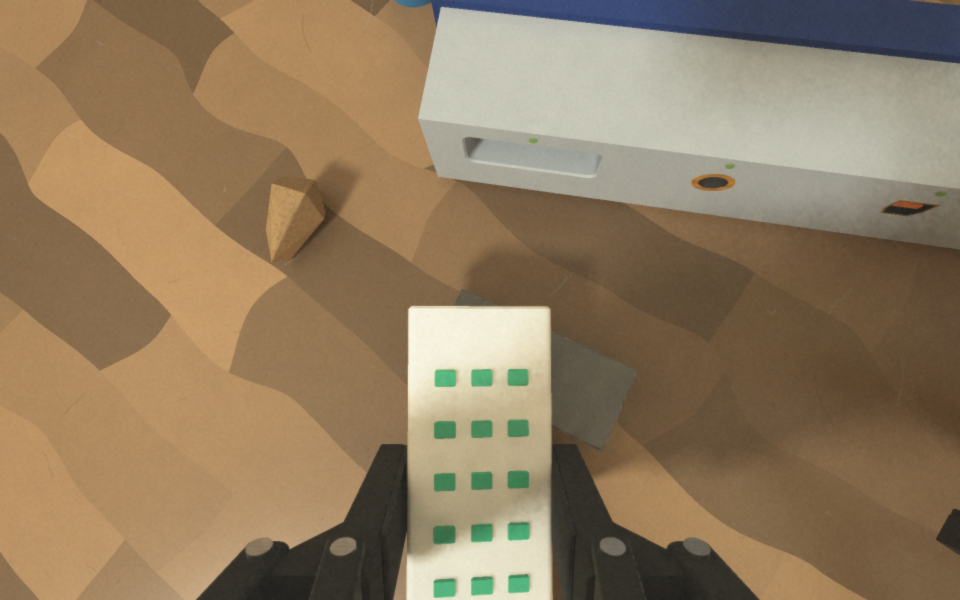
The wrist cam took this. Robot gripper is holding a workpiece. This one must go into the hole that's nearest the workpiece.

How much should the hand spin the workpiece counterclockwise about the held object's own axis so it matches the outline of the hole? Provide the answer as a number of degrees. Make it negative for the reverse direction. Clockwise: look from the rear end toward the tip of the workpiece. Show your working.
Across its tip, its midline runs from (411, 306) to (543, 307)
Matched to the hole, that would run from (413, 307) to (545, 307)
So it's rolled about 11° clockwise
Answer: 11

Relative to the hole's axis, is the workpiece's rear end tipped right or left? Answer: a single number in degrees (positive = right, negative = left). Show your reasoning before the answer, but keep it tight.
Tip at (478, 307)
50 mm back along its center line: (478, 509)
If it were straight, that would be at (442, 513)
The difference has a component of 34.8 px right
At about 4.14 px/mm, that's 34.8 / 4.14 = 8.4 mm
Its rear end leans asin(8.4 / 50) = 10° that way, so its tip points left
Answer: 10

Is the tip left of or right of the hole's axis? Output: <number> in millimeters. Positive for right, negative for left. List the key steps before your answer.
Tip at (478, 307), hole at (531, 158)
Gap along the axis ≈ 41.8 mm
Pushed straight in, it lands at (505, 153)
Its miss has a component of 26.5 px left
Scale that way ≈ 3.77 px/mm
Offset = 26.5 / 3.77 = 7.0 mm
Answer: -7.0

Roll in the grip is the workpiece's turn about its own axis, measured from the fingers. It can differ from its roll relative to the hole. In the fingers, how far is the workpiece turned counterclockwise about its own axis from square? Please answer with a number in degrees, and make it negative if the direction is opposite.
-7

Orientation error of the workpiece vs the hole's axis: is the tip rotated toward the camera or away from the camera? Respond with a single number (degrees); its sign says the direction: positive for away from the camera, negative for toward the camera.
-6

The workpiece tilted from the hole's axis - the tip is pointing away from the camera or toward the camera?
Toward

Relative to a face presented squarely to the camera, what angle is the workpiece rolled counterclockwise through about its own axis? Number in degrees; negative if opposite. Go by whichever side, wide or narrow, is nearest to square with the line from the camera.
-6

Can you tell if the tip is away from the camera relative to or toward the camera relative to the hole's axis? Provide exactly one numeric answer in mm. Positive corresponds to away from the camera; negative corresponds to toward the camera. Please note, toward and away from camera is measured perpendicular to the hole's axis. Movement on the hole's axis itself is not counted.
-0.6

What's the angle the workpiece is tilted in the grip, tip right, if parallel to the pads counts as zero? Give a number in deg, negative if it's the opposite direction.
0

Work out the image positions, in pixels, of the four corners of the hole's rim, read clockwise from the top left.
(463, 137), (603, 155), (594, 178), (467, 160)

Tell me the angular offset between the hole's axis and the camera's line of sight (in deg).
65°

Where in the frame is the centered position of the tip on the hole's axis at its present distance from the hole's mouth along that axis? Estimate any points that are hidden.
(506, 312)
